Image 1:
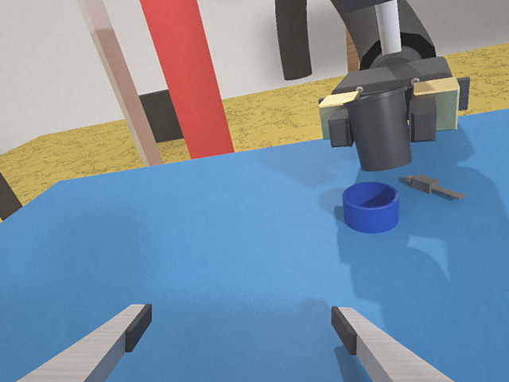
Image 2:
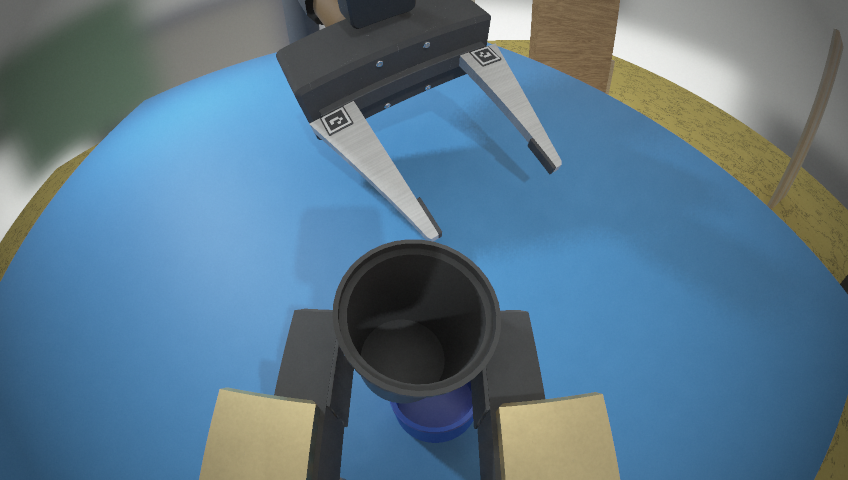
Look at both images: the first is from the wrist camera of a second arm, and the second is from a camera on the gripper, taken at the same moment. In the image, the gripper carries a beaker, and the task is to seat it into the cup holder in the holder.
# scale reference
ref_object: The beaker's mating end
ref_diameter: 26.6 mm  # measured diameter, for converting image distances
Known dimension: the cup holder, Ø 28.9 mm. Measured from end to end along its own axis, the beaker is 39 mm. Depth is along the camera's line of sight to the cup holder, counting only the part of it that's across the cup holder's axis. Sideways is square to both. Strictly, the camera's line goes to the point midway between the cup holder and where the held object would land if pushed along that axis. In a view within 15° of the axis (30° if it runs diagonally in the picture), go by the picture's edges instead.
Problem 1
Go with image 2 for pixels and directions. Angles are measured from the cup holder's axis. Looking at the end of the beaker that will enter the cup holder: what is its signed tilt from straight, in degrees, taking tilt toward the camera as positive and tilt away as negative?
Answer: -13°
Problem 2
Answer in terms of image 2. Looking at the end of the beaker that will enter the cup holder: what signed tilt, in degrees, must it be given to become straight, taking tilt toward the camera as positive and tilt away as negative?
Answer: 13°
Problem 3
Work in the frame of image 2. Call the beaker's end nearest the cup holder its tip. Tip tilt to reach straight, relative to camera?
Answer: 13° toward the camera.
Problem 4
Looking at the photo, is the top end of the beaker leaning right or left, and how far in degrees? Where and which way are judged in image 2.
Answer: Right, 9°
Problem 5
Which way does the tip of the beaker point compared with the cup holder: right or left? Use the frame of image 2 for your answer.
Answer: Left
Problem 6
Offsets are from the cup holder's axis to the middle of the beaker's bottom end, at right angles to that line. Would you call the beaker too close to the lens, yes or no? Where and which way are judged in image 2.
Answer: No
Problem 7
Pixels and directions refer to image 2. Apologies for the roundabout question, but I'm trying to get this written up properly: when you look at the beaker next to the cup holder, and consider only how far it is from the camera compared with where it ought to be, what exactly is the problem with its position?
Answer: It's too far from the camera
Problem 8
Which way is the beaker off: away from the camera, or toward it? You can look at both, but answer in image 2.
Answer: away
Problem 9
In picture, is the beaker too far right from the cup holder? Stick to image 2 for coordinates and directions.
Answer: No
